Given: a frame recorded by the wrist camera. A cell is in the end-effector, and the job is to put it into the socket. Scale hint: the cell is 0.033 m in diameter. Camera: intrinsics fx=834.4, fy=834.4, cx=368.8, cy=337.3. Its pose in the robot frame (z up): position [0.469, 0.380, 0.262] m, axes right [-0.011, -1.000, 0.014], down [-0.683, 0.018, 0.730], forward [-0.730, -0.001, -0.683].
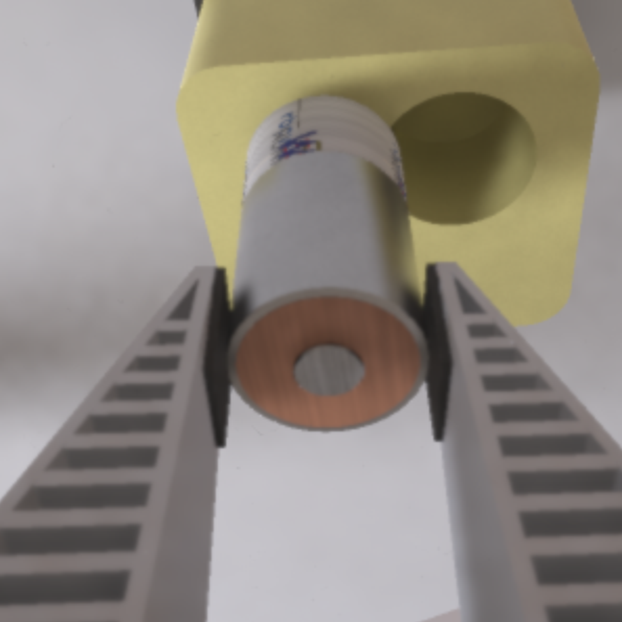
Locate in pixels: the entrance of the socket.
[457, 163]
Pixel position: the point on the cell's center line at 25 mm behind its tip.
[325, 234]
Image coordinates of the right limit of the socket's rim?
[536, 158]
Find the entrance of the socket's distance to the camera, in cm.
18.8 cm
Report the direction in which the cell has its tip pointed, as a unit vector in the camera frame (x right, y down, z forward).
[-0.05, -0.68, 0.73]
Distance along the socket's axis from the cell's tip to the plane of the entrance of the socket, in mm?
3.2 mm
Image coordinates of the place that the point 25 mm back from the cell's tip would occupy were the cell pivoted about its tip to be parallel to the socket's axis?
[321, 241]
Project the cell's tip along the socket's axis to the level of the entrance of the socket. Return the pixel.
[324, 157]
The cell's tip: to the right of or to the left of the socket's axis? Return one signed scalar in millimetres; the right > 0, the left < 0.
-28.9
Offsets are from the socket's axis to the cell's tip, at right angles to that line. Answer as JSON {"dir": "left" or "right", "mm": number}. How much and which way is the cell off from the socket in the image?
{"dir": "left", "mm": 28.9}
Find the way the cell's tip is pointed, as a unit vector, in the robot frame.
[-0.06, 0.04, -1.00]
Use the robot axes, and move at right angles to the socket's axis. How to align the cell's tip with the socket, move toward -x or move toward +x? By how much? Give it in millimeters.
-x, 2.2 mm
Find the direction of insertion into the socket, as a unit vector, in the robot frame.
[0.00, 0.00, -1.00]
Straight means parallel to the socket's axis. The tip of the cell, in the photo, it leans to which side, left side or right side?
left
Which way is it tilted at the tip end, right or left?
left
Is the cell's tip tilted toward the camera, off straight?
No.
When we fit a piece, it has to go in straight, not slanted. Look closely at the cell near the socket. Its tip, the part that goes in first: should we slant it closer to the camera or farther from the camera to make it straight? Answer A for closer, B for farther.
A
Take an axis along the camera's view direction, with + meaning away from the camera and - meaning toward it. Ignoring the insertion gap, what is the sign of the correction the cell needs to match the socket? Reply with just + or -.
+
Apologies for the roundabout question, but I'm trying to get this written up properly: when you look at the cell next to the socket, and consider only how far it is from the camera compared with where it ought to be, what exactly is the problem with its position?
It's too close to the camera
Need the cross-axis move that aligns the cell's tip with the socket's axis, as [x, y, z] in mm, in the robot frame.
[-2.2, -29.0, 0.0]
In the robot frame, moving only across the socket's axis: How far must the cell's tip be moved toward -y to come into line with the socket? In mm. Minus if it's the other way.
29.0
